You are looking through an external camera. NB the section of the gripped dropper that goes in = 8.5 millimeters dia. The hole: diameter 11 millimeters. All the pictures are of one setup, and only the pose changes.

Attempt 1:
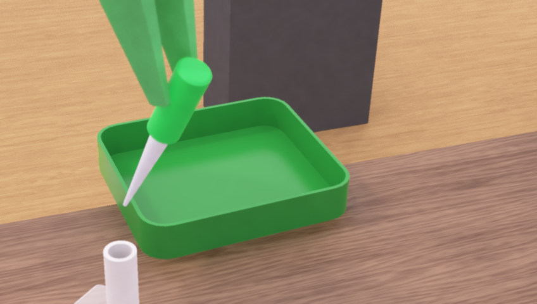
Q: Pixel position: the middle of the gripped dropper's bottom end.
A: [125, 204]
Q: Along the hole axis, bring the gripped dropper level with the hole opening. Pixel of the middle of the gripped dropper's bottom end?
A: [127, 253]
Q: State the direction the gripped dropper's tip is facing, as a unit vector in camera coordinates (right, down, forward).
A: [-0.40, 0.59, 0.70]
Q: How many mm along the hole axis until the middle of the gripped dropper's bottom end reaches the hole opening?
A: 26.5 mm

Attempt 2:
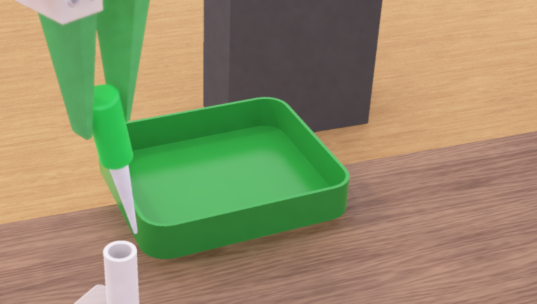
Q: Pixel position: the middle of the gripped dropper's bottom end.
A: [135, 232]
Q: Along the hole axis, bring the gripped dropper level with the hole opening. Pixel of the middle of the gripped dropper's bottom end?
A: [136, 241]
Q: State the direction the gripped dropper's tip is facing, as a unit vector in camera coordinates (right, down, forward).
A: [0.04, 0.65, 0.76]
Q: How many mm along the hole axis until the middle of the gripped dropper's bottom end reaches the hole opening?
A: 5.2 mm

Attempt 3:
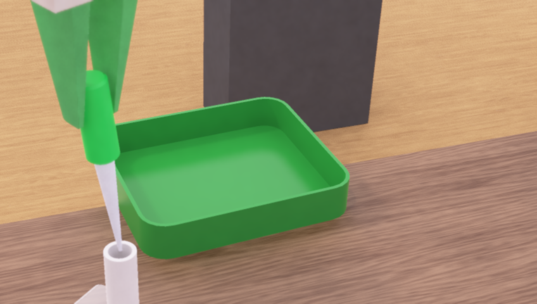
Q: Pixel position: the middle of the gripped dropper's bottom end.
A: [120, 249]
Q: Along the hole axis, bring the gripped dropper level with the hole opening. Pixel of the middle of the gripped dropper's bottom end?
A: [121, 263]
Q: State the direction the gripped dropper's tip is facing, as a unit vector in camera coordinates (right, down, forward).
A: [0.04, 0.79, 0.61]
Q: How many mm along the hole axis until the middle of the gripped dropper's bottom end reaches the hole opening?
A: 7.5 mm

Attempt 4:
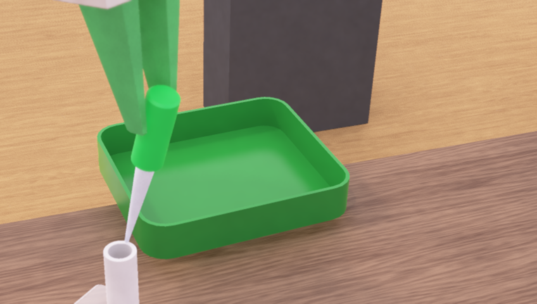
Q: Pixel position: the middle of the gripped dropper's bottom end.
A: [126, 241]
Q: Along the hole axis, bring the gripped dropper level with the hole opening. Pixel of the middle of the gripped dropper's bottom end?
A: [126, 242]
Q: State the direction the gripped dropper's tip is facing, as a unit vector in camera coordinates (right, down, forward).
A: [-0.26, 0.71, 0.66]
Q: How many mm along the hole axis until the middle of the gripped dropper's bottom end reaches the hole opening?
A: 0.8 mm

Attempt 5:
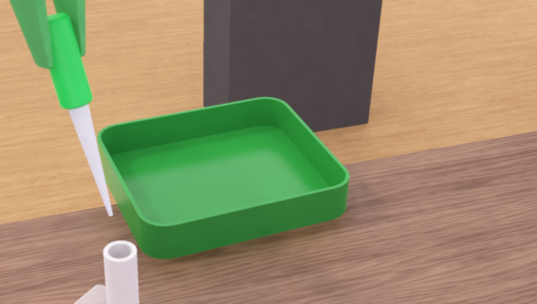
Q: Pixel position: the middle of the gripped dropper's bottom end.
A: [110, 215]
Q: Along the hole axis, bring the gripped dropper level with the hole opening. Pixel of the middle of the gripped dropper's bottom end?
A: [113, 255]
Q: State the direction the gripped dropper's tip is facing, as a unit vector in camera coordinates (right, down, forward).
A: [0.21, 0.91, 0.36]
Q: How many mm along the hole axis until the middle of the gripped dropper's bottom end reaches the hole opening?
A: 22.3 mm
